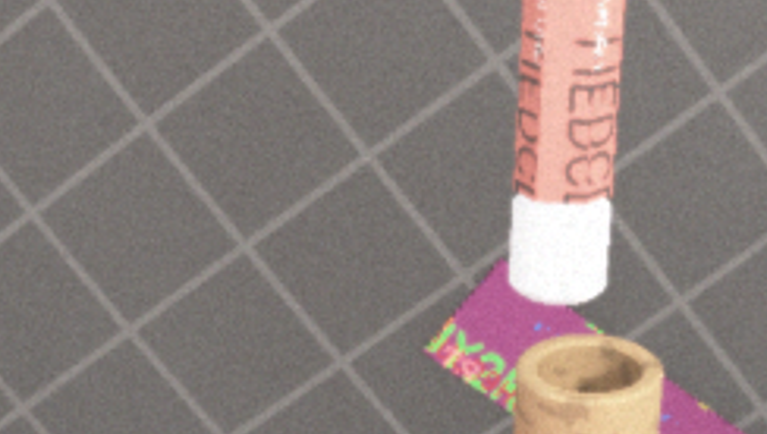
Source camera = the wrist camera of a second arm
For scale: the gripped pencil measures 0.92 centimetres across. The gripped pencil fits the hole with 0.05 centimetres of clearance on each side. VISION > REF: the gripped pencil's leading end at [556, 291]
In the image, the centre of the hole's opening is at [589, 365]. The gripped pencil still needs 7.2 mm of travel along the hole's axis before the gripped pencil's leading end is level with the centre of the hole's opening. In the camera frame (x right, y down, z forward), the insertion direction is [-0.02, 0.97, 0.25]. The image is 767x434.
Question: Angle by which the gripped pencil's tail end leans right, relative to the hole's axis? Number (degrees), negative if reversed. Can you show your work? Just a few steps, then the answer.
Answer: Leading end at [556, 291]
20 mm back along its center line: [568, 88]
If it were straight, that would be at [563, 94]
The difference has a component of 4.7 px right
At about 10.79 px/mm, that's 4.7 / 10.79 = 0.4 mm
Its tail end leans asin(0.4 / 20) = 1° that way, so its leading end points left
Answer: 1
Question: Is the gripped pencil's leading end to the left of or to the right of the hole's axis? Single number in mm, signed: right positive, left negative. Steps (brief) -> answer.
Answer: Leading end at [556, 291], hole at [589, 365]
Gap along the axis ≈ 7.2 mm
Pushed straight in, it lands at [553, 357]
Its miss has a component of 36.2 px left
Scale that way ≈ 10.22 px/mm
Offset = 36.2 / 10.22 = 3.5 mm
Answer: -3.5
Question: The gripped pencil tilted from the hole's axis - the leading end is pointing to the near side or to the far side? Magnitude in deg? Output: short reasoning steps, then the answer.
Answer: If it were straight, the gripped pencil would be seen about 65° from end-on
It's seen about 71° from end-on
Its tail end leans 71 - 65 = 6° to the far side, so its leading end points to the near side
Answer: Near side, 6°
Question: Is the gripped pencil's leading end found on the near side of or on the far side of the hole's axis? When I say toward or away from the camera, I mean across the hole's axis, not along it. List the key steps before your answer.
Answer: Leading end at [556, 291], hole at [589, 365]
Gap along the axis ≈ 7.2 mm
Pushed straight in, it lands at [553, 357]
Its miss has a component of 7.0 px to the far side
Scale that way ≈ 4.75 px/mm
Offset = 7.0 / 4.75 = 1.5 mm
Answer: Far side
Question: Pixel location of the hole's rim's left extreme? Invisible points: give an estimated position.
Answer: [537, 363]
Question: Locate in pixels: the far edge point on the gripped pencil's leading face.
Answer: [557, 279]
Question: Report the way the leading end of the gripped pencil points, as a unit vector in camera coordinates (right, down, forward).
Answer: [-0.05, 0.99, 0.15]
